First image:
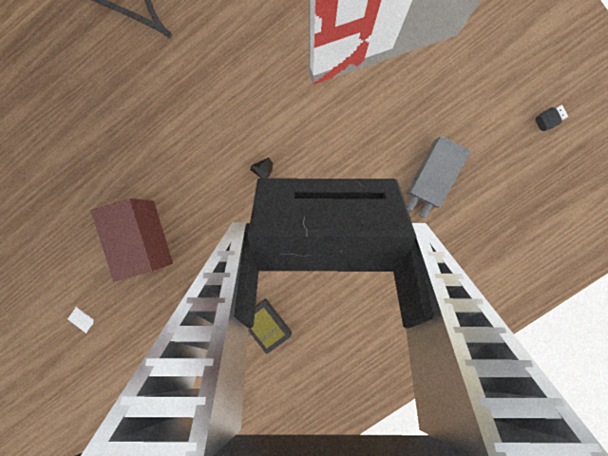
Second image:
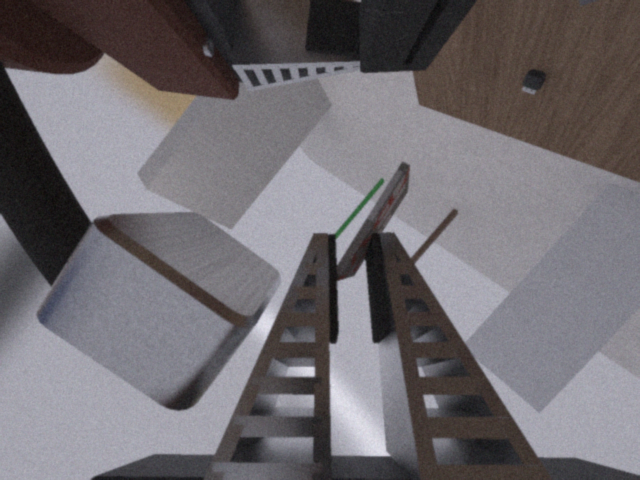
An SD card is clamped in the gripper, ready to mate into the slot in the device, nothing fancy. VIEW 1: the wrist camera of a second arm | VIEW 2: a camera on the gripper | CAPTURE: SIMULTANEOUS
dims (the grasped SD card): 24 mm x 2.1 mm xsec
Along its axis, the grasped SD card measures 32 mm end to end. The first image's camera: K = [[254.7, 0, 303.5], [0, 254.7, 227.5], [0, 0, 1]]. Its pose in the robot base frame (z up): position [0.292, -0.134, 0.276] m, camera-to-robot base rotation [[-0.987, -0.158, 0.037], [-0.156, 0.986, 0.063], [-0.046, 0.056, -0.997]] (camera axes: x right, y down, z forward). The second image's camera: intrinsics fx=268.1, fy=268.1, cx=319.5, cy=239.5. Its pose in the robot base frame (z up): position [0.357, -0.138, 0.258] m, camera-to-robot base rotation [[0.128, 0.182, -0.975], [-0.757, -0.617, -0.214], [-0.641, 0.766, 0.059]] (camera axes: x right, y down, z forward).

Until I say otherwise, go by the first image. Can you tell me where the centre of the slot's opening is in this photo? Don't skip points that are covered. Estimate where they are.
[339, 194]
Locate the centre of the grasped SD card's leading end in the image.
[382, 55]
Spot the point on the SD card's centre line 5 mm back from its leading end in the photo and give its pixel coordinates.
[393, 27]
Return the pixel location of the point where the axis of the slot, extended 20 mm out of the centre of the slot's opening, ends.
[350, 124]
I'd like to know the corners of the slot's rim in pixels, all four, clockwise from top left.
[294, 191], [384, 191], [386, 198], [294, 197]
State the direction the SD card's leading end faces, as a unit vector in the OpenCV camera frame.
[0.02, 0.09, 1.00]
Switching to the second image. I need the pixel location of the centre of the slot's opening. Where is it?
[422, 38]
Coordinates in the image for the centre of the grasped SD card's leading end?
[405, 178]
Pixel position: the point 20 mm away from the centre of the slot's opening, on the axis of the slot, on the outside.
[421, 123]
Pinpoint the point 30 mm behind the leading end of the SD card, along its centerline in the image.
[347, 270]
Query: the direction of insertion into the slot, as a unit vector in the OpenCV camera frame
[-0.03, -0.99, -0.12]
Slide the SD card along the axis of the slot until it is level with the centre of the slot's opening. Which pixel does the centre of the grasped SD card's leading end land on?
[406, 45]
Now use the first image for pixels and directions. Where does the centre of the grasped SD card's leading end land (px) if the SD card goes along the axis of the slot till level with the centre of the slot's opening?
[351, 203]
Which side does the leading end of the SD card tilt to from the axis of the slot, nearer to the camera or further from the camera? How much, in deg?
Further, 33 degrees
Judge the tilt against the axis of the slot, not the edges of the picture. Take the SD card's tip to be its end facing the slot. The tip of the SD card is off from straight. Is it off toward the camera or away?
away
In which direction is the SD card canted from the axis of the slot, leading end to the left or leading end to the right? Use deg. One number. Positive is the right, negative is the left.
-6
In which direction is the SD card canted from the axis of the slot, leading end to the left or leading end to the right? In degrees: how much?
Left, 6 degrees
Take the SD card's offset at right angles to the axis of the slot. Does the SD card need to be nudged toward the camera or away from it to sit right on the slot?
Away from it
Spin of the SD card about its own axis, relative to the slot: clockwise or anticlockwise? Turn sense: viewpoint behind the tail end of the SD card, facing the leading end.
Anticlockwise
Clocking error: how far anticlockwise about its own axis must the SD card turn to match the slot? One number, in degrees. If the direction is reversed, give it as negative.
-19
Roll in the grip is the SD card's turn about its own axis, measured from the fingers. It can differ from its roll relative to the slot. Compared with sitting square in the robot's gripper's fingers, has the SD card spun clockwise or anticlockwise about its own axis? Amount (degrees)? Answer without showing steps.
Anticlockwise, 18 degrees
